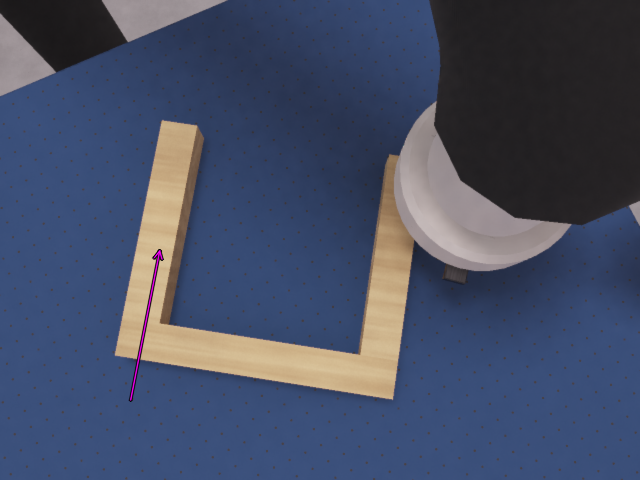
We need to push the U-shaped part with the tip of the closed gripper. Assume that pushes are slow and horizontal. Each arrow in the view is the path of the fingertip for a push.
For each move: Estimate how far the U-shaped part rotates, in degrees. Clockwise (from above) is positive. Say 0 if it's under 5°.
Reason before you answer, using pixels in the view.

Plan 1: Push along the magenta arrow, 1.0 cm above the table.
Center of mass: [270, 286]
Path: [130, 400] to [159, 250]
Looking along the push, its line passes 6.6 cm left of the center of mass.
Pushing on the left turns it clockwise.
Answer: 32
